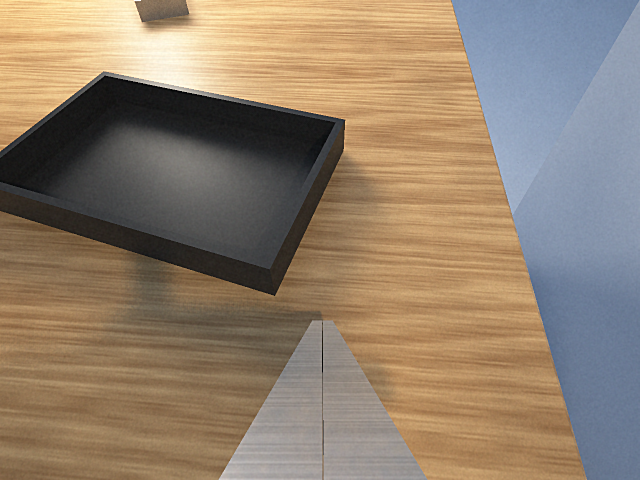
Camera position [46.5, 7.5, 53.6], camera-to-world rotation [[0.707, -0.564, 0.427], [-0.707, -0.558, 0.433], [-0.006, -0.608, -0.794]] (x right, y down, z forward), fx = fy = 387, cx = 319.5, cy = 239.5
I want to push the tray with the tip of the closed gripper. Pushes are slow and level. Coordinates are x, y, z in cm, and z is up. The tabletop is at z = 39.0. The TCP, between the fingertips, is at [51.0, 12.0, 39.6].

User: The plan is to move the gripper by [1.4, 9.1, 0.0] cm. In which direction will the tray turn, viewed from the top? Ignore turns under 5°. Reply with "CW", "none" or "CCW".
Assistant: none

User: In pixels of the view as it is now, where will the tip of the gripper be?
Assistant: [214, 192]
